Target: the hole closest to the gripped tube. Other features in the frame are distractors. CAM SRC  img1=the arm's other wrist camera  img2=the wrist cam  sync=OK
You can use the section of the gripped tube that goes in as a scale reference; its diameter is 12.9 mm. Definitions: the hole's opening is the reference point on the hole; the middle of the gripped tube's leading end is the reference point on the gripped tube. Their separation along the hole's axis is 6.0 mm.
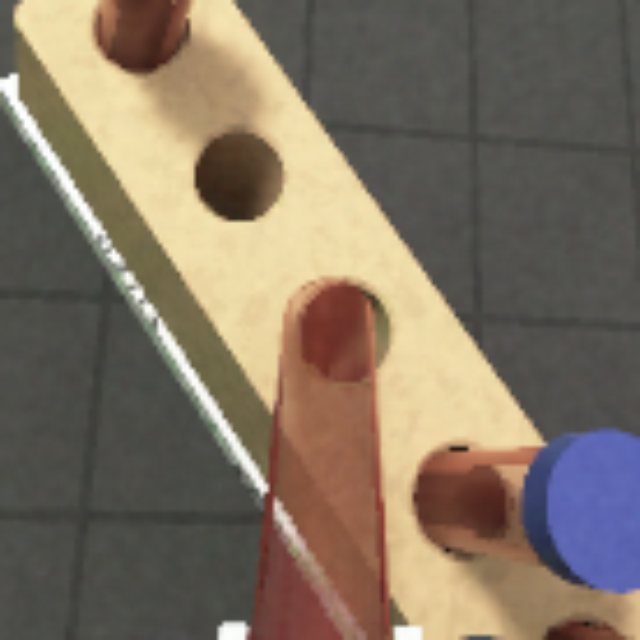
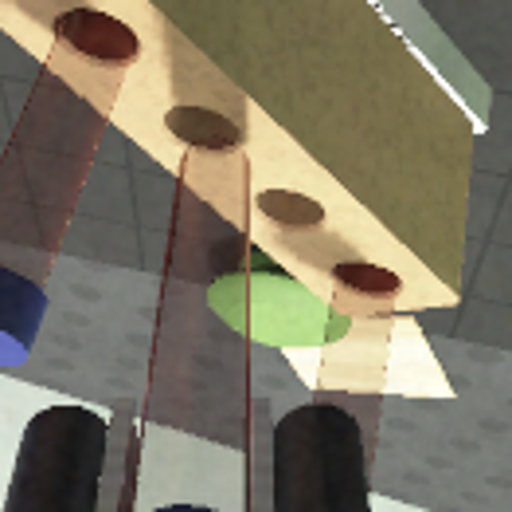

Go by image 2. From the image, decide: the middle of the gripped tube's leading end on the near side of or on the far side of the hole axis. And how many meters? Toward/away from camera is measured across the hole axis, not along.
0.000 m
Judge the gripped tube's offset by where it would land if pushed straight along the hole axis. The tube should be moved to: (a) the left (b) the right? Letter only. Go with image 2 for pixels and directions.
a
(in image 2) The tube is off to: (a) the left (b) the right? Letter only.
b
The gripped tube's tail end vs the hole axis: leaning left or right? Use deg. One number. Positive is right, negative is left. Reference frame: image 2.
5
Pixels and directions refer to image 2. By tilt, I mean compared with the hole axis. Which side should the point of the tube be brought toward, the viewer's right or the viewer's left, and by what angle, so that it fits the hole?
The viewer's right, 5°
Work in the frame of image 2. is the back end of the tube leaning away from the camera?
no
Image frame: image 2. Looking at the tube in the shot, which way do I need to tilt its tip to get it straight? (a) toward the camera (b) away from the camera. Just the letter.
a
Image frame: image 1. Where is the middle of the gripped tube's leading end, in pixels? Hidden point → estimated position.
(328, 318)
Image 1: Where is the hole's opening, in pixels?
(347, 331)
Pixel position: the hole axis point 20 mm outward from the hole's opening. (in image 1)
(382, 317)
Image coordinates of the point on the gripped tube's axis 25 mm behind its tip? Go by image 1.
(326, 413)
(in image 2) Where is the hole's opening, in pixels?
(200, 131)
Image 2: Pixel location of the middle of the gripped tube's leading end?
(214, 168)
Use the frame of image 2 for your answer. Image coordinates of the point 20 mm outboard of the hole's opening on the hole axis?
(169, 231)
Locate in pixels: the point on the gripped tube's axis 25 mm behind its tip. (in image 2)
(209, 243)
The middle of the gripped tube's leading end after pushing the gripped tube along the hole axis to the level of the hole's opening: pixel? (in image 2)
(223, 139)
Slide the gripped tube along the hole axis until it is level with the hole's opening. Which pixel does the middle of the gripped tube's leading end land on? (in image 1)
(319, 322)
